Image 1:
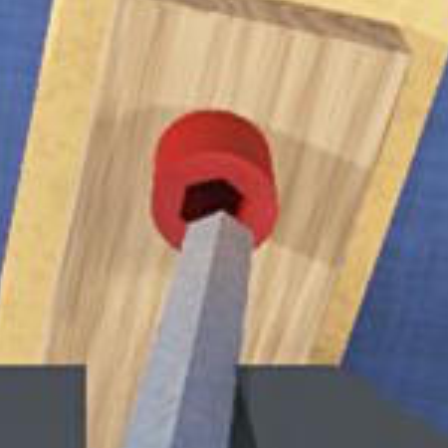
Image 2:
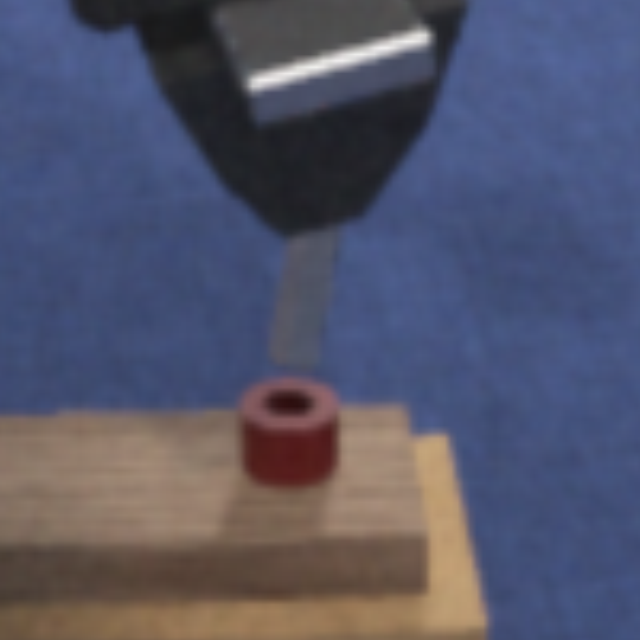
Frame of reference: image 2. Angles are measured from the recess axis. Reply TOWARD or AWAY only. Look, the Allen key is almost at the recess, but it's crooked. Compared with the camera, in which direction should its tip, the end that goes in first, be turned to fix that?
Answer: AWAY
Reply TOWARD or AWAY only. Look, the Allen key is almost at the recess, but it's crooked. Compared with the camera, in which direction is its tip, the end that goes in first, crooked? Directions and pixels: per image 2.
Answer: TOWARD
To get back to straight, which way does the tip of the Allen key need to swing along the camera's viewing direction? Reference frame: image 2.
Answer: Away from the camera
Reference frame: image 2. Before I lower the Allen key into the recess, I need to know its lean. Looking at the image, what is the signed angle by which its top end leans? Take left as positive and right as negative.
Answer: -10°
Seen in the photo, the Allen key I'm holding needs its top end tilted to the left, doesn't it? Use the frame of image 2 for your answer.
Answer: Yes
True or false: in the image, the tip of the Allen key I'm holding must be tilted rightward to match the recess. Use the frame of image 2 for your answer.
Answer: True
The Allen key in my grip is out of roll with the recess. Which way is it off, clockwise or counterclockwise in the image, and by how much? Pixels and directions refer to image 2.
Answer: Counterclockwise, by 10°.
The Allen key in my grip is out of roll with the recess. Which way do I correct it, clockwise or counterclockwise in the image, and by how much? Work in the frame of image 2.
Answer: Clockwise, by 10°.
